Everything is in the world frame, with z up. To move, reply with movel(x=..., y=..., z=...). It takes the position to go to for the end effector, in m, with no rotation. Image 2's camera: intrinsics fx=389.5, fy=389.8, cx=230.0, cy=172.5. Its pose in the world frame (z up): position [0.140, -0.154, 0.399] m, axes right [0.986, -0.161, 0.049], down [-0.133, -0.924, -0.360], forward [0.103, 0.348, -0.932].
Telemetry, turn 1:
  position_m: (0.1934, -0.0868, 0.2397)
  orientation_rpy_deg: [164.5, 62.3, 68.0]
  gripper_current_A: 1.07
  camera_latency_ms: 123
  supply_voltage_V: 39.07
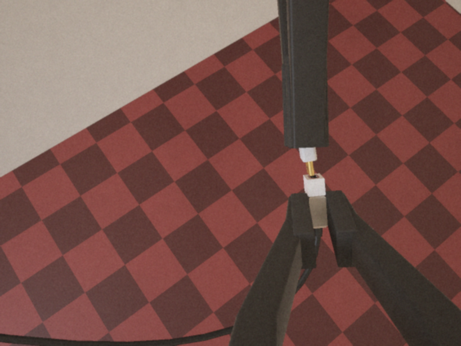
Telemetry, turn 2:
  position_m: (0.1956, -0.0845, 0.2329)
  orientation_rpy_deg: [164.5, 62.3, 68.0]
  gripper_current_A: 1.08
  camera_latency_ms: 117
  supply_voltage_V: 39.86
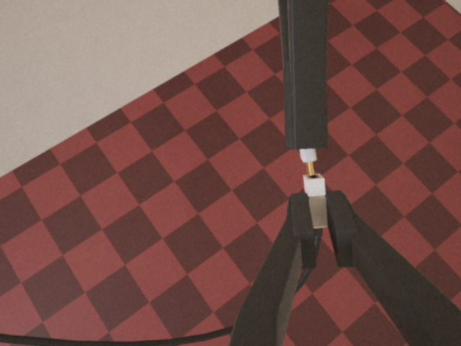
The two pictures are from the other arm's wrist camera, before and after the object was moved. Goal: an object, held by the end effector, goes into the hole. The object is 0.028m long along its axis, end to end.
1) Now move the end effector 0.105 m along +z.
movel(x=0.1956, y=-0.0845, z=0.3379)
